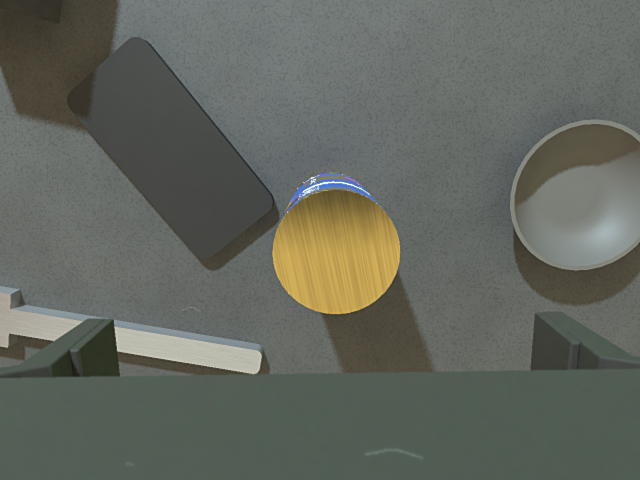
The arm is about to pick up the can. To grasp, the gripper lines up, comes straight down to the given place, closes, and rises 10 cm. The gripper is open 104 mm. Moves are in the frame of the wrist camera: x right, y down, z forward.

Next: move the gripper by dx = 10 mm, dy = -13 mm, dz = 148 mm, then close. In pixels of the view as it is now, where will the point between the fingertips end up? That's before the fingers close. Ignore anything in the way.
[340, 267]

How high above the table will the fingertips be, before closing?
103 mm

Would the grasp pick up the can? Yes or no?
Yes
